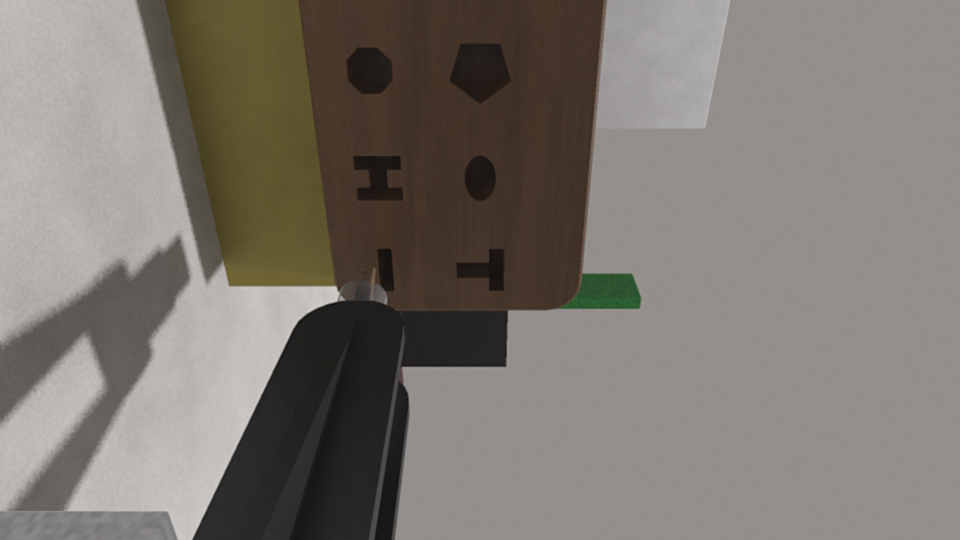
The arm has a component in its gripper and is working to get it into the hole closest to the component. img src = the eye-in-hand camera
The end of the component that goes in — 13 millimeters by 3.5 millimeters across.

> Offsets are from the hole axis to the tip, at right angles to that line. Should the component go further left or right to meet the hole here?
right
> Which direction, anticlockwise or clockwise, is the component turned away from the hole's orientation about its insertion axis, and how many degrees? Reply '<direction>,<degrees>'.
clockwise,9
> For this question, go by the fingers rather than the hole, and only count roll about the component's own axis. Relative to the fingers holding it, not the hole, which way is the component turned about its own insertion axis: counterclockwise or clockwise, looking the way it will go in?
Clockwise
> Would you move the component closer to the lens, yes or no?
Yes
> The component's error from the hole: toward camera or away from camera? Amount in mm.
Away from camera, 2.2 mm.
